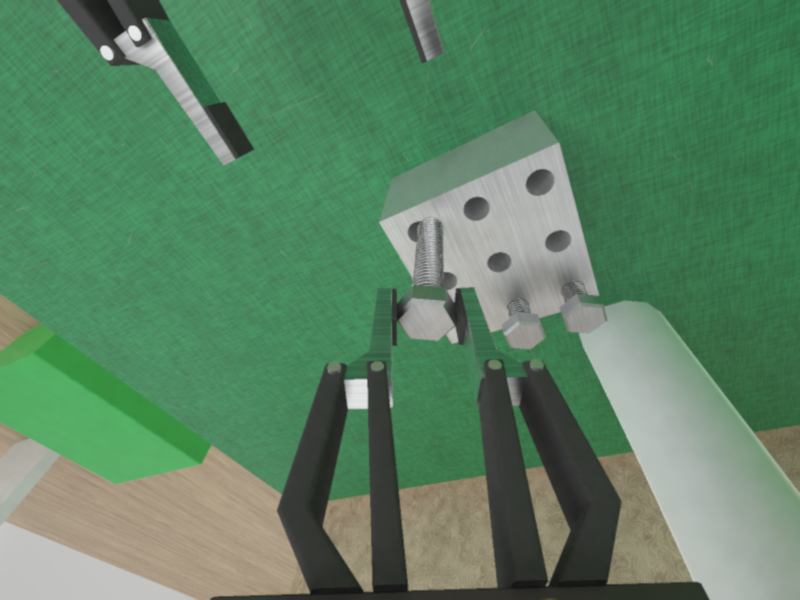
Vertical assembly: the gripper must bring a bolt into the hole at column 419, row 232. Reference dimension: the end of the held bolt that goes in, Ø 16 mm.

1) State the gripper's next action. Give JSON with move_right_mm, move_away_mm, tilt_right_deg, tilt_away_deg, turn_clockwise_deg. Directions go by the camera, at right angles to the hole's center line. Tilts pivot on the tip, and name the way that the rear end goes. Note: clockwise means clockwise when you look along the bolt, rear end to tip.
{"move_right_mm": -6.5, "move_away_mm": 12.3, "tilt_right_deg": -1, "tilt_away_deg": -3, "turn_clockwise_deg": 0}
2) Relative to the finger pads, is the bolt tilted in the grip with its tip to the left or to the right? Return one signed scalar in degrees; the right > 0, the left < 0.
5.5
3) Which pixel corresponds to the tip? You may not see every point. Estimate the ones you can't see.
[430, 228]
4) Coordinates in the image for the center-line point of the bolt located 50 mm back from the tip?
[428, 279]
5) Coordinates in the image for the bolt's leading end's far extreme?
[429, 238]
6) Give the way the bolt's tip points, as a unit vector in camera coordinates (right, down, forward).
[0.07, -0.66, 0.74]
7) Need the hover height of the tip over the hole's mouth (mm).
16 mm
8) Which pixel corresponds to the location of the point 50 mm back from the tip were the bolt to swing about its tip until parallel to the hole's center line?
[427, 275]
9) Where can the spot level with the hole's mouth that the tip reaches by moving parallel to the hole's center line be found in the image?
[431, 216]
